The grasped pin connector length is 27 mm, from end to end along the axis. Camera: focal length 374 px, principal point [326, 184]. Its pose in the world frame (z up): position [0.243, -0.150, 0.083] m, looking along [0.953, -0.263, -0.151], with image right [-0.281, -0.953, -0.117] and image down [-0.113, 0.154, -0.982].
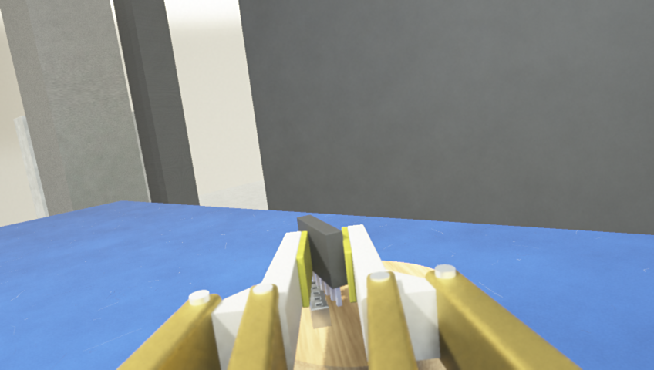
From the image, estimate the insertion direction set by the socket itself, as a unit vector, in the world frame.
[0.00, 0.00, -1.00]

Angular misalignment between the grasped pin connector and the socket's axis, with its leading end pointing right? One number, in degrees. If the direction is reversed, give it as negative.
0

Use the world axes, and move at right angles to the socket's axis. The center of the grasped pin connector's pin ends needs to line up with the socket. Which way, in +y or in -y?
+y

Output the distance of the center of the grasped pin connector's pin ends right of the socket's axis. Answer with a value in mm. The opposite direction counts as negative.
4

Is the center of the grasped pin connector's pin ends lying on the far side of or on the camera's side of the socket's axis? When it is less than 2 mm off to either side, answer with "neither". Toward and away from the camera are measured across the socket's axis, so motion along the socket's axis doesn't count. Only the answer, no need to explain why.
camera's side

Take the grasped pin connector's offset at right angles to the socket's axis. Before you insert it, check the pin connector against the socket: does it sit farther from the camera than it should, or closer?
Closer

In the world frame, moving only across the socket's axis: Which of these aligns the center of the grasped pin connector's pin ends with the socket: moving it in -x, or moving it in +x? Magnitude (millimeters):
+x, 12 mm

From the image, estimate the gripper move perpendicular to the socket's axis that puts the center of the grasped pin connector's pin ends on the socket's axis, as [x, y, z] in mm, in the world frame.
[11.7, 1.5, 0.0]

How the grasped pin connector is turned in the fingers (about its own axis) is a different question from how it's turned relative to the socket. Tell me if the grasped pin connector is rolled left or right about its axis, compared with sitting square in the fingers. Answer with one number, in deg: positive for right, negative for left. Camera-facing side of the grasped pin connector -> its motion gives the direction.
22

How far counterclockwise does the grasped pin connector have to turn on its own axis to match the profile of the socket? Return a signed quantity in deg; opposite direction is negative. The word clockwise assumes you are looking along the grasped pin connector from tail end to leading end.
-14

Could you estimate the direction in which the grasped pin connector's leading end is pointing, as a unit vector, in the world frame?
[0.00, 0.00, -1.00]

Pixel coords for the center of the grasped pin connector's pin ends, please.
[325, 291]

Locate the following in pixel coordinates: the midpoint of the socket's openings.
[315, 290]

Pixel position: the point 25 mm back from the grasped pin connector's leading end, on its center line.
[317, 228]

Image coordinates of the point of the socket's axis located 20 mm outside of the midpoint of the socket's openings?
[309, 243]

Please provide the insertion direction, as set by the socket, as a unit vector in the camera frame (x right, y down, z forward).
[0.12, 0.98, 0.15]

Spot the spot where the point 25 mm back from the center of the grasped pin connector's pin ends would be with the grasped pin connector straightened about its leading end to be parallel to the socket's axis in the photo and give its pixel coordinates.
[317, 228]

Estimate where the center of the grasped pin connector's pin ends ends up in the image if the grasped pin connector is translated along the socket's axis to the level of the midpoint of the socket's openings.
[326, 300]
